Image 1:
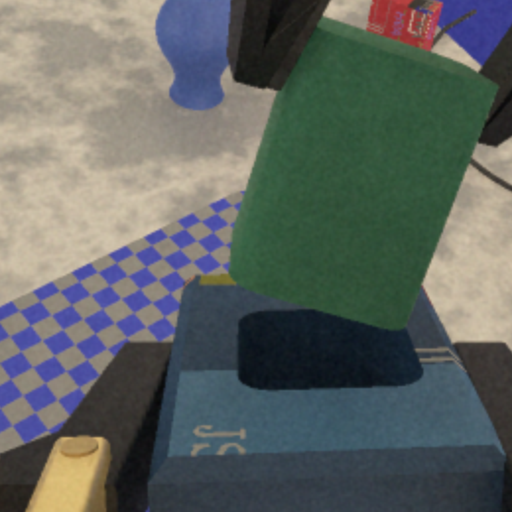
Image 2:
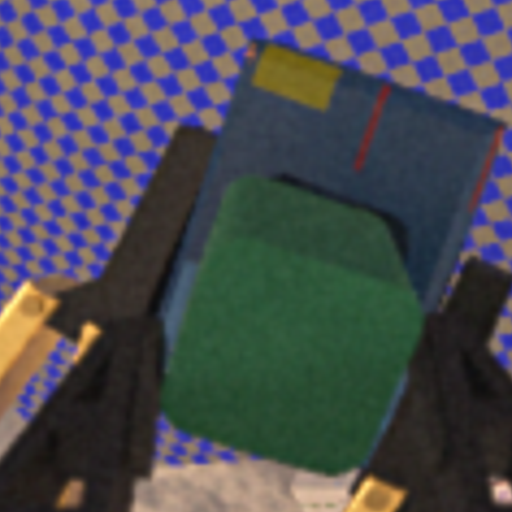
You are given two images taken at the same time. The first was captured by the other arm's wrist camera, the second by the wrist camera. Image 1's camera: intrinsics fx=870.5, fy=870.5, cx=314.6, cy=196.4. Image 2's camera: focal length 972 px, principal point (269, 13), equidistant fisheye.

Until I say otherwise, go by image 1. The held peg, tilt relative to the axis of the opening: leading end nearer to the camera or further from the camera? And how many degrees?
nearer, 1°

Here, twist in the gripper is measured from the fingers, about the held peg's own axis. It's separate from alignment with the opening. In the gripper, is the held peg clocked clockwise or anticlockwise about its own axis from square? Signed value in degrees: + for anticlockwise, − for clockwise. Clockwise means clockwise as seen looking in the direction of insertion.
-20

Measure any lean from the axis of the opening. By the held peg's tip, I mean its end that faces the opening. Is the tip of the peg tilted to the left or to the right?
The tip is tilted to the left.

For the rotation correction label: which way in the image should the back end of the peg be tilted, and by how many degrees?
Left, 18°

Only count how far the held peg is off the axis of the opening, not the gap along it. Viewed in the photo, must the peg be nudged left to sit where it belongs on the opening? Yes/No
No

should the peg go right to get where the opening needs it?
yes
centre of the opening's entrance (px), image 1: (325, 345)
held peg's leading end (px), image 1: (314, 274)
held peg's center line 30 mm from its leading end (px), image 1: (379, 90)
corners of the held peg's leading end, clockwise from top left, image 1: (232, 222), (384, 266), (411, 336), (227, 285)
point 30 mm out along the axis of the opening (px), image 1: (327, 159)
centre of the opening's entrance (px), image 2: (314, 270)
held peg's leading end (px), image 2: (287, 274)
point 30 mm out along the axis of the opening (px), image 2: (258, 309)
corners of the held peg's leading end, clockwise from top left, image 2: (233, 167), (398, 222), (339, 374), (179, 322)
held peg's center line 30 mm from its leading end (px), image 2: (289, 344)
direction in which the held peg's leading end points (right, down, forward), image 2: [0.01, -0.04, 1.00]
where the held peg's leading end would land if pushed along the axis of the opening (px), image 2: (307, 261)
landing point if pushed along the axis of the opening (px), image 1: (314, 342)

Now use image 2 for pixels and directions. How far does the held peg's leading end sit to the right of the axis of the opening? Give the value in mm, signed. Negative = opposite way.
-1.3

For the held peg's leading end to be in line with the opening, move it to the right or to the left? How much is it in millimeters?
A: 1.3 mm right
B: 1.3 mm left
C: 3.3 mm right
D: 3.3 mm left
A
